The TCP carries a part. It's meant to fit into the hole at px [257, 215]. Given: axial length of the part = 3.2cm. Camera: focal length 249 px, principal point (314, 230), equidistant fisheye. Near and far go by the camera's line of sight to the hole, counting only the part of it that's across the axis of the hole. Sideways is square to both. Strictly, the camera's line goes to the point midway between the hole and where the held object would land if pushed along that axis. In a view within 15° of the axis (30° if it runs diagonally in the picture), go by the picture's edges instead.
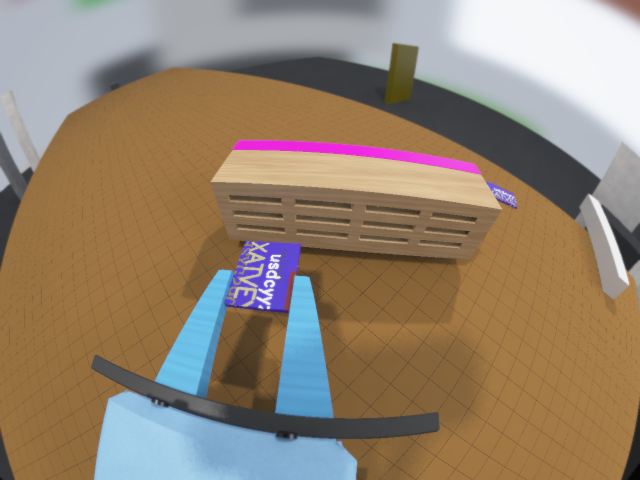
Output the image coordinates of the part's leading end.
(273, 243)

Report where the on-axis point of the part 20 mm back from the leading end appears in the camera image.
(263, 281)

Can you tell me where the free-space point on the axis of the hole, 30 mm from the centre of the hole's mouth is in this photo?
(238, 266)

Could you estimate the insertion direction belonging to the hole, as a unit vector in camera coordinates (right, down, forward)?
[0.10, -0.73, 0.68]

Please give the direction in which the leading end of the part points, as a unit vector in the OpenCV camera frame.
[0.07, -0.67, 0.74]

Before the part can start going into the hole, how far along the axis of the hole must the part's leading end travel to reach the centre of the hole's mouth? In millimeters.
17 mm

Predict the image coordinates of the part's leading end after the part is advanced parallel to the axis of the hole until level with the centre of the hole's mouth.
(280, 216)

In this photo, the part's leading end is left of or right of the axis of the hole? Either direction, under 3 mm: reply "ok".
right

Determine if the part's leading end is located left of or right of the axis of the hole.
right

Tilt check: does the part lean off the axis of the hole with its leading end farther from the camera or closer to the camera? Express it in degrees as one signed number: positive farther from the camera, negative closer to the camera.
5

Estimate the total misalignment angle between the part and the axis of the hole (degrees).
5
